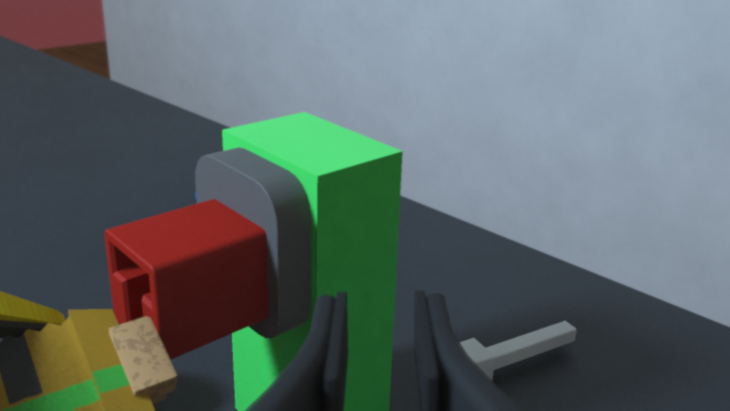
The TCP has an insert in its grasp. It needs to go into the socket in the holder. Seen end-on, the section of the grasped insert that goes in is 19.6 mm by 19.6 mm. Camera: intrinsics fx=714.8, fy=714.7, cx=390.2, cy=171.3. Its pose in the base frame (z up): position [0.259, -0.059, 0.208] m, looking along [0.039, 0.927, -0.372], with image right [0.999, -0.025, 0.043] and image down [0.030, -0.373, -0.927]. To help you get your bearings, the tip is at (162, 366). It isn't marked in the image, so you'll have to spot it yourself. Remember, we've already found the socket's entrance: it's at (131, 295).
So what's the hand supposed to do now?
Swing the insert's rear end 3° down in the image and 7° closer to the camera, pivoting on its tip. Turn it 21° counterclockwise, as seen from its rear end. Shift the insert 20.4 mm up in the image and 10.8 mm farther from the camera. Then push it straight in.

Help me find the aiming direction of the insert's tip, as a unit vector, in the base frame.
[0.83, 0.56, 0.03]

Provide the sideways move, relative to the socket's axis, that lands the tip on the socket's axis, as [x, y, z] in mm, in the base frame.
[-13.8, 15.3, 10.4]

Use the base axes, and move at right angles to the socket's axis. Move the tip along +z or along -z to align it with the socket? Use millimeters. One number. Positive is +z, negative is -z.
10.4

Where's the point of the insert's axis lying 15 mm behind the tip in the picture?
(102, 388)

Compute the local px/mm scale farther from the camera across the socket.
1.3

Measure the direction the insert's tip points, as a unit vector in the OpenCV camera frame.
[0.82, -0.21, 0.54]

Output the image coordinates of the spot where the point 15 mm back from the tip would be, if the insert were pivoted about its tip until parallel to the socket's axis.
(105, 391)

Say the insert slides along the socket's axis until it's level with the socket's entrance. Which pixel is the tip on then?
(171, 363)
